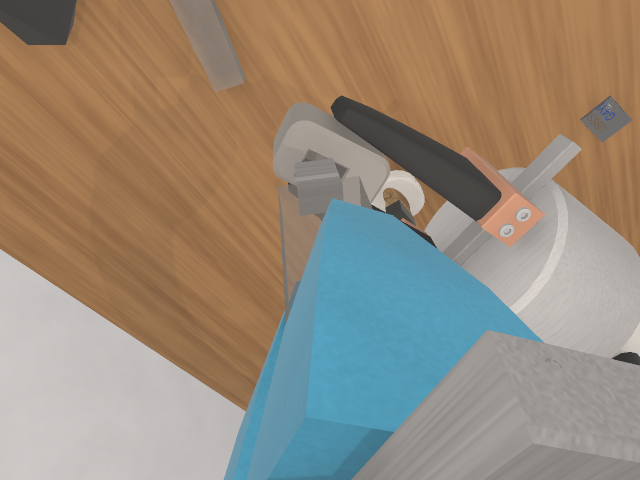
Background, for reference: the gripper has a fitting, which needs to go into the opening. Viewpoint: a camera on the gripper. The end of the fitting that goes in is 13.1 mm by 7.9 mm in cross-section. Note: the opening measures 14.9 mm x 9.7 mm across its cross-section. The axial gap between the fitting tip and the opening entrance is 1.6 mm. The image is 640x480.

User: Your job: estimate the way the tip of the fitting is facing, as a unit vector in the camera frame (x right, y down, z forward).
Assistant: [-0.08, -0.50, 0.87]
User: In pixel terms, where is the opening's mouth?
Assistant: [321, 172]
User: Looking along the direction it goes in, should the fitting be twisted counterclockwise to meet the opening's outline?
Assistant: No.
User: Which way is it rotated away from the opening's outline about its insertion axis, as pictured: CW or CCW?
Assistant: CCW
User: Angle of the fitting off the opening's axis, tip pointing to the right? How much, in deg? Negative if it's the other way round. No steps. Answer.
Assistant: -2
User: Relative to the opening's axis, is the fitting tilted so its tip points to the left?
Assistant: yes
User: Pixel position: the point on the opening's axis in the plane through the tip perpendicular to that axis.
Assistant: [322, 174]
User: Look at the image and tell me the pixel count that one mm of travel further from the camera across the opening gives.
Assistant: 2.7
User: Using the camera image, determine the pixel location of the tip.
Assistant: [314, 171]
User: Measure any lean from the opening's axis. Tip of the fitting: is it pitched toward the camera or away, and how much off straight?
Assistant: Away, 2°
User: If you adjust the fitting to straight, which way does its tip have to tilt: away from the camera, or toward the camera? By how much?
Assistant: Toward the camera, 2 degrees
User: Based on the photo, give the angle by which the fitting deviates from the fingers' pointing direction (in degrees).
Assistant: 10 deg
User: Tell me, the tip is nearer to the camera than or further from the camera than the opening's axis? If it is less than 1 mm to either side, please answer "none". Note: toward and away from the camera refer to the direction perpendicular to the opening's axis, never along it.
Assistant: nearer
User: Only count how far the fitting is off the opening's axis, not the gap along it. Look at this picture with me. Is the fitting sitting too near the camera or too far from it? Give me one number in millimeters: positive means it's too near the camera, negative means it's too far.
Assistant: +2 mm
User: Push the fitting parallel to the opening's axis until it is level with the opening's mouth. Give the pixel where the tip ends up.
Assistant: [314, 169]
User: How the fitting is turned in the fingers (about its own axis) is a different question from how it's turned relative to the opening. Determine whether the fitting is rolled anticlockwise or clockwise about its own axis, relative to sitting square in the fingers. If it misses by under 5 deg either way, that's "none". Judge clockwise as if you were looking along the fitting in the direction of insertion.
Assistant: anticlockwise
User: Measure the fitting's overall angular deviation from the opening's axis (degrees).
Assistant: 3 deg
